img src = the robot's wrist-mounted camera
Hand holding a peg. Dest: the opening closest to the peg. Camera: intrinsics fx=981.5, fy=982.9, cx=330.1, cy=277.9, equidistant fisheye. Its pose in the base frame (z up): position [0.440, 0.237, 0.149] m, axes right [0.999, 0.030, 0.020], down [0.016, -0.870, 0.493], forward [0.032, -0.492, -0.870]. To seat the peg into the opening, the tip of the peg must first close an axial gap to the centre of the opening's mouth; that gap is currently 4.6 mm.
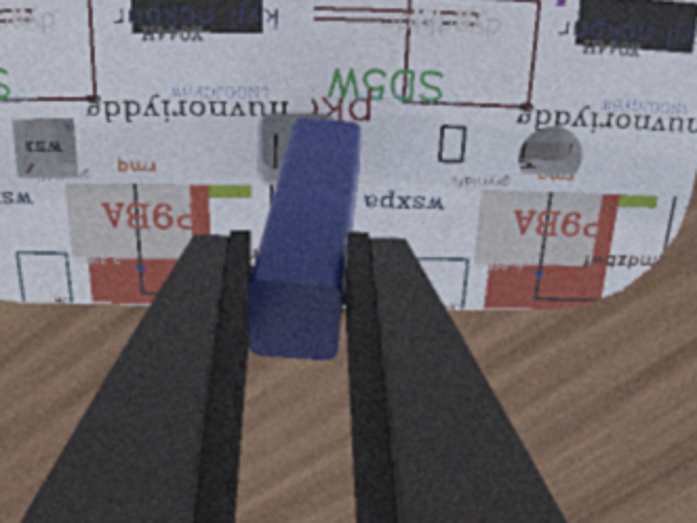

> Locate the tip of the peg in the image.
[326, 151]

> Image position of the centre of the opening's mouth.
[297, 150]

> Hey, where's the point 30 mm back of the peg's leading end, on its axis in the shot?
[302, 272]

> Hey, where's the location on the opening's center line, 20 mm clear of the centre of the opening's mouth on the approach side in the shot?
[296, 213]

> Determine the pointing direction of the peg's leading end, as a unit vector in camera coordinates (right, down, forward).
[0.08, -0.53, 0.84]

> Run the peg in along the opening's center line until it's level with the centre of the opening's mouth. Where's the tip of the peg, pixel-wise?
[325, 138]

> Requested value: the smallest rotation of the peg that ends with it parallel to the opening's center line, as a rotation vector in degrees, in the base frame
[-3, 6, 0]

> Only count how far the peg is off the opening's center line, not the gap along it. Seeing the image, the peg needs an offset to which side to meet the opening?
The left

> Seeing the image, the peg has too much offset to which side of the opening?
The right

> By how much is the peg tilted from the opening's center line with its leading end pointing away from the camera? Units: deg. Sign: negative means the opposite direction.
-3

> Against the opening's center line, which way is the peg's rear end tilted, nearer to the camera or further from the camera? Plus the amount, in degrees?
Further, 3°

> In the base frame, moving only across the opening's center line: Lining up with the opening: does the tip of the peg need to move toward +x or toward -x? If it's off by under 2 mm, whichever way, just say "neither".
-x

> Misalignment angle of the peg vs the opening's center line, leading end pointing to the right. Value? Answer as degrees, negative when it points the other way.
6

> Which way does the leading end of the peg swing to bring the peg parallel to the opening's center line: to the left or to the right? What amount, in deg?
Left, 6°

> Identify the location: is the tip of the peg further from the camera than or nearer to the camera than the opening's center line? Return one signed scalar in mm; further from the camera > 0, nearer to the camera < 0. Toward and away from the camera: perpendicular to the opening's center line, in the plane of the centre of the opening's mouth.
-1.7

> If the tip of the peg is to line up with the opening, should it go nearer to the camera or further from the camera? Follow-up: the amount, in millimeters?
Further, 1.7 mm

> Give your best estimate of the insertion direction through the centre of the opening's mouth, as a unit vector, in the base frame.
[0.00, 0.00, -1.00]

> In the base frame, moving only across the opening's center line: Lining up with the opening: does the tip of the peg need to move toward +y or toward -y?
-y
